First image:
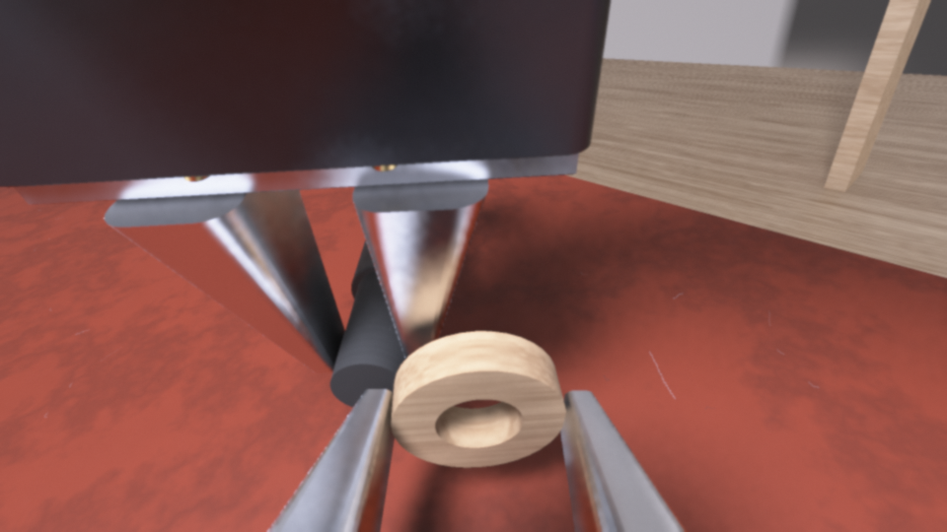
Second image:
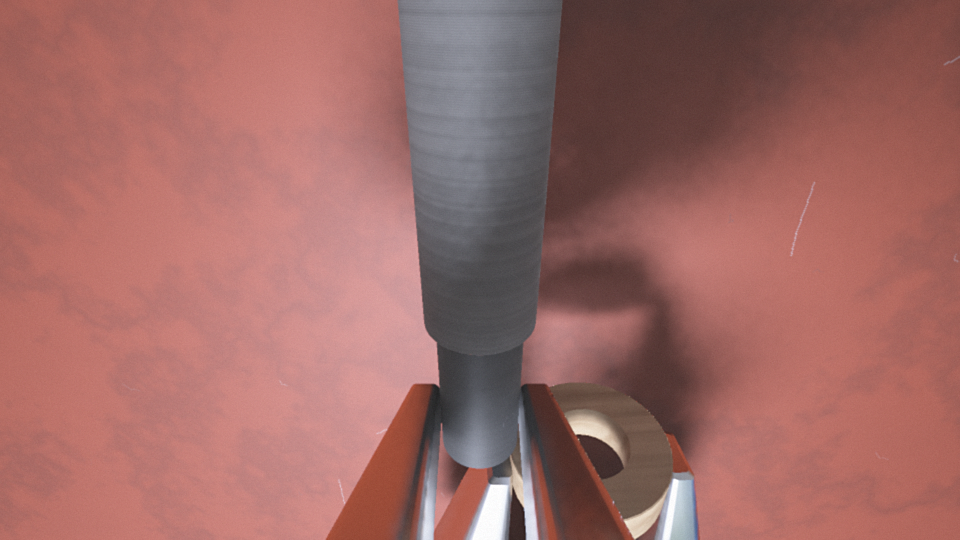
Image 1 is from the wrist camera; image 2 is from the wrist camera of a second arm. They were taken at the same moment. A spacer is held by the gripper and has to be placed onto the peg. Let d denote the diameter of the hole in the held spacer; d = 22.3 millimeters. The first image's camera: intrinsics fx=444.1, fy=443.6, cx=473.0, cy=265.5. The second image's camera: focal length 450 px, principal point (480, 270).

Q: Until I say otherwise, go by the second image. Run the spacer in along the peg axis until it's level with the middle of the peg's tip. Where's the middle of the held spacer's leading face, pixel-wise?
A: (589, 438)
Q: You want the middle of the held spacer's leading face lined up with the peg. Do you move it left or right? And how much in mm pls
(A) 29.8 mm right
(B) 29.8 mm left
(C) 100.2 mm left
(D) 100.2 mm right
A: B
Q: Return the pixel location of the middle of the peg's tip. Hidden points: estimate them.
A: (479, 435)
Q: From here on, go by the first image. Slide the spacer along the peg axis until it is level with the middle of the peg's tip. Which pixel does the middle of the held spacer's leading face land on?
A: (476, 380)
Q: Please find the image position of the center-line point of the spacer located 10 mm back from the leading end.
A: (478, 418)
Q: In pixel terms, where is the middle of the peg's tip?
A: (367, 388)
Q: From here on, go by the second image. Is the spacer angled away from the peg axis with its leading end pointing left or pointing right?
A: Left
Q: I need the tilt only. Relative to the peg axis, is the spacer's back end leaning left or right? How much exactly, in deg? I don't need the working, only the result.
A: Right, 2°
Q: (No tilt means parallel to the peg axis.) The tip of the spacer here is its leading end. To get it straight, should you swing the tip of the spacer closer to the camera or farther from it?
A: farther
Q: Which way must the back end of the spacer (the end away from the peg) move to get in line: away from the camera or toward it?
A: Toward it
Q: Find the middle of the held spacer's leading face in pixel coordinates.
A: (588, 441)
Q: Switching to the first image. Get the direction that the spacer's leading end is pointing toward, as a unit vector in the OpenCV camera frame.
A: [-0.07, -0.64, 0.77]
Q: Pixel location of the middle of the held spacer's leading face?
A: (476, 385)
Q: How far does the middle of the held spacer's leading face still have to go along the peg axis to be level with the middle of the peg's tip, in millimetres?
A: 1.5 mm
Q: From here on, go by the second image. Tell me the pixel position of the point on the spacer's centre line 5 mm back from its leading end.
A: (587, 452)
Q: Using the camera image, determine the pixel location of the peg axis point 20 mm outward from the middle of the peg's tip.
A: (479, 479)
